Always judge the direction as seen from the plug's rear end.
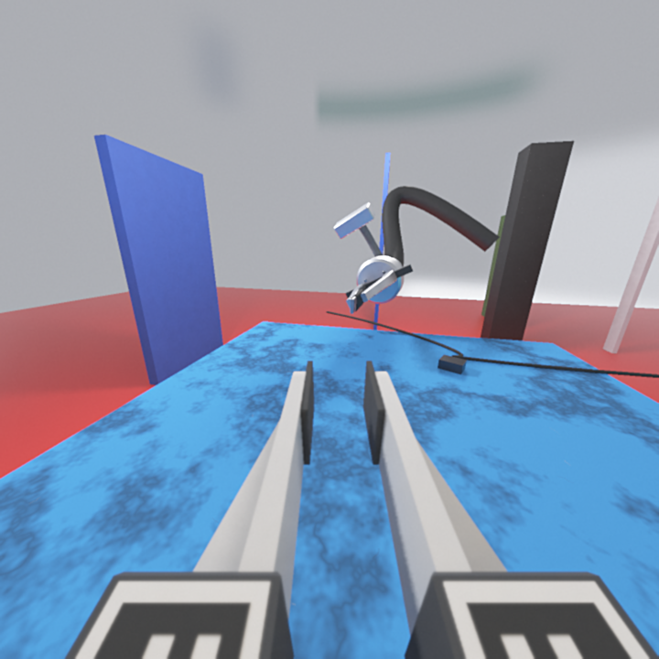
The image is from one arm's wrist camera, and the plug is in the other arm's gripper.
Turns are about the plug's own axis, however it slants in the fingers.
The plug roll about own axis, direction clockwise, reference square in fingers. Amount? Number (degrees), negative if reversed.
-28
